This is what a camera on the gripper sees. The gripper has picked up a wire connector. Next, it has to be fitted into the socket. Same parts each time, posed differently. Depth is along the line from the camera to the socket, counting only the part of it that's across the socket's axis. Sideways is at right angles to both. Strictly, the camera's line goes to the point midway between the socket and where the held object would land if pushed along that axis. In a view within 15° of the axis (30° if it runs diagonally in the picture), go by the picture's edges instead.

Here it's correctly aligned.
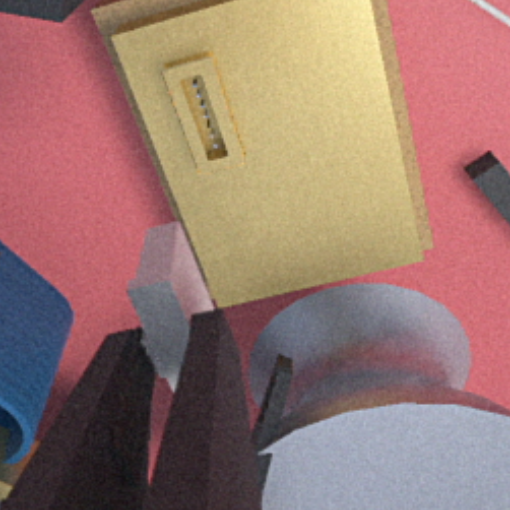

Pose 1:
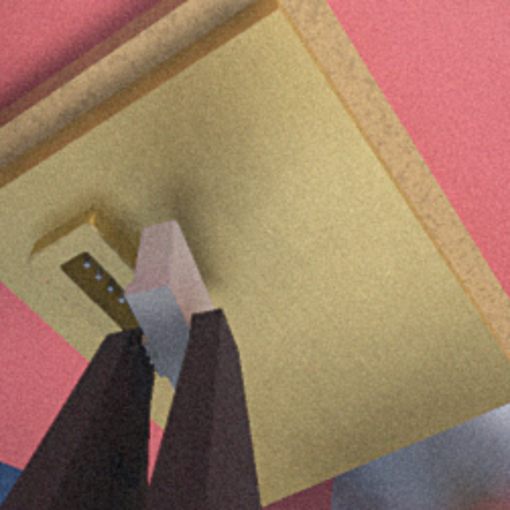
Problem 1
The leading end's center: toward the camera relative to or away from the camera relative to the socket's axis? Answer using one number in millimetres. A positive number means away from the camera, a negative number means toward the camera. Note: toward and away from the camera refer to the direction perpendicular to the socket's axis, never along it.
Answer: -8.0
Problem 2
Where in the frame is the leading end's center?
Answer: (184, 280)
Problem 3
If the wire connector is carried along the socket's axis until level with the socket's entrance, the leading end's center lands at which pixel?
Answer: (184, 277)

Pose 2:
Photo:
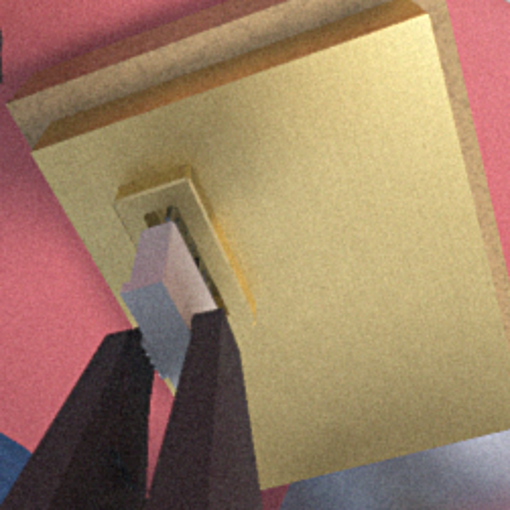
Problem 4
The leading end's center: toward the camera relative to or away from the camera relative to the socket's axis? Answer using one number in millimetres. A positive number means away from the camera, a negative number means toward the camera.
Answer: 0.0
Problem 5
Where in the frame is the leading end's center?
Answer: (186, 283)
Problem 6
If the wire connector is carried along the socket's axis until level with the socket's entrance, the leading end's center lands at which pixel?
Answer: (188, 267)

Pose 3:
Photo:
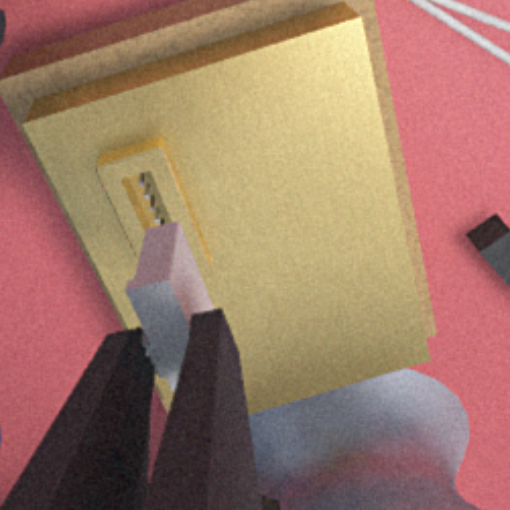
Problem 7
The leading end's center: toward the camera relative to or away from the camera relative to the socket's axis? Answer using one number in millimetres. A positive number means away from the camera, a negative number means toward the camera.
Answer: -3.7
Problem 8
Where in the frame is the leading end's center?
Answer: (186, 284)
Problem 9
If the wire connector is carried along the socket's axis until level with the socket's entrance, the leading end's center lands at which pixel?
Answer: (183, 208)

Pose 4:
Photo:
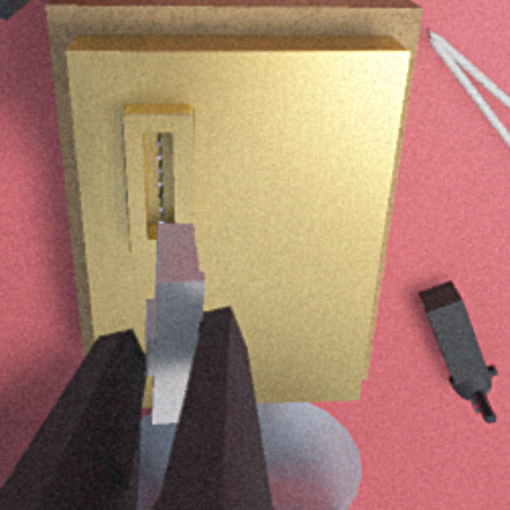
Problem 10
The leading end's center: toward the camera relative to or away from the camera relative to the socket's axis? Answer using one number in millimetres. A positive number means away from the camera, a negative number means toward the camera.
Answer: +2.7
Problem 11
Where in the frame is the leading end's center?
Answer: (172, 285)
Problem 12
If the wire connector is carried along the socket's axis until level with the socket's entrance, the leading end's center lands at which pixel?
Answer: (177, 201)

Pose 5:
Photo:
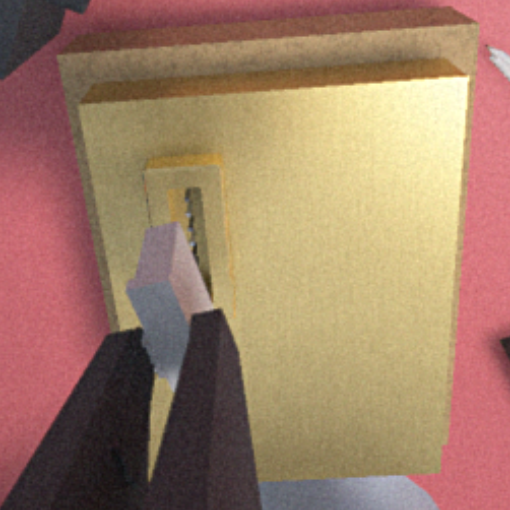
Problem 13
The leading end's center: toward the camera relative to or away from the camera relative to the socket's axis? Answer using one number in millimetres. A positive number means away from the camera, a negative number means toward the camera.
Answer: 0.0
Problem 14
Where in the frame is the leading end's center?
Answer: (186, 284)
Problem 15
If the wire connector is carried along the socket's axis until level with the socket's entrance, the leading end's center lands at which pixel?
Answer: (191, 249)

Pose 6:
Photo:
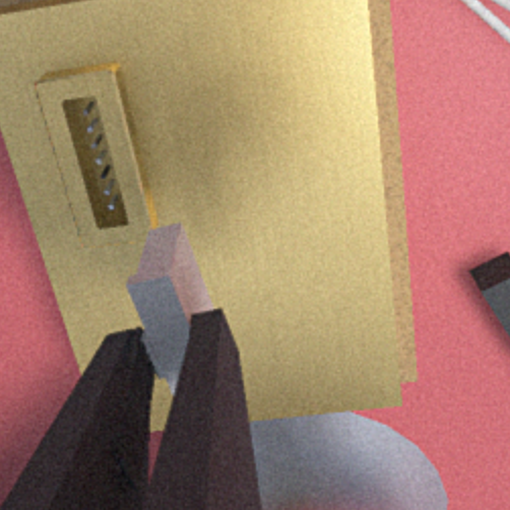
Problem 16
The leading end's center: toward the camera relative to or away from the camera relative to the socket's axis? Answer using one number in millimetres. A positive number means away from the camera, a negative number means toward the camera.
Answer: +10.2
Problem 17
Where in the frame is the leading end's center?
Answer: (189, 287)
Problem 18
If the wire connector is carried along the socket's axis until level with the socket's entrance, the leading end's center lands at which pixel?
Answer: (195, 249)

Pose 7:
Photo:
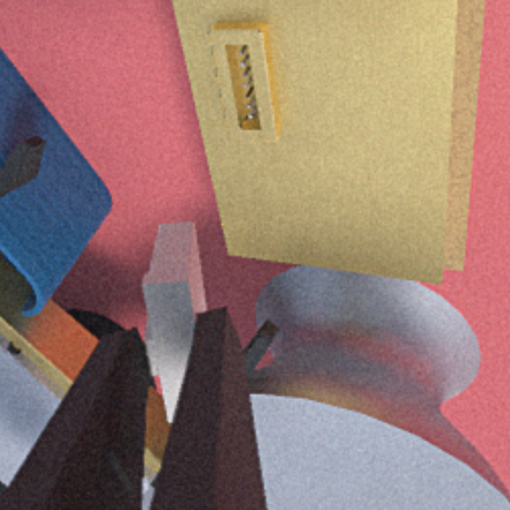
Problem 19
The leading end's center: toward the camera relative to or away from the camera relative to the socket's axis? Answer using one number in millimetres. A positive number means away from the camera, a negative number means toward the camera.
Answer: -4.6
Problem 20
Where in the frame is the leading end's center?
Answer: (186, 284)
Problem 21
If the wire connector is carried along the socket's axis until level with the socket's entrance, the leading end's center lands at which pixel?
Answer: (279, 90)
